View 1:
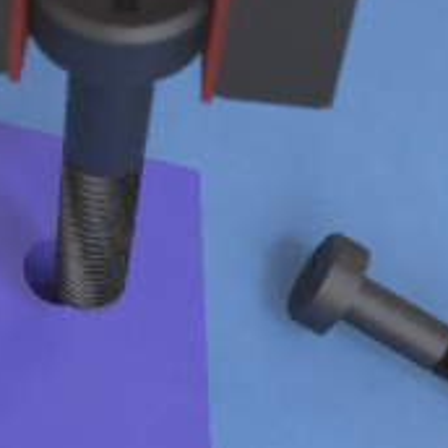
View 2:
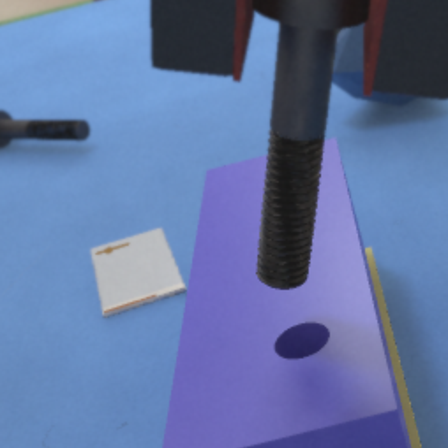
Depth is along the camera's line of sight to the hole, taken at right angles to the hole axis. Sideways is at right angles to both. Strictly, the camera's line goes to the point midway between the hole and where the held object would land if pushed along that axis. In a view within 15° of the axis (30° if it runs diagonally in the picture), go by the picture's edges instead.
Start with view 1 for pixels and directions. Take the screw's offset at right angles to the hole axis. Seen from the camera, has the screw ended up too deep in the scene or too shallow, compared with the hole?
Too shallow
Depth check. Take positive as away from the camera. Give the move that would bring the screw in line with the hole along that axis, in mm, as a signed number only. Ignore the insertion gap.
+2.8
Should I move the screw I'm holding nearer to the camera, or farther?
I should move it farther.
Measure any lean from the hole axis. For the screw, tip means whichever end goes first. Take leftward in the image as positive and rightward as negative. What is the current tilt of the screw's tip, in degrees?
-19°
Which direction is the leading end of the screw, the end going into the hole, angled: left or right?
right
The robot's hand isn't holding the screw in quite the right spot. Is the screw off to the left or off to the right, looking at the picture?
It's off to the right.
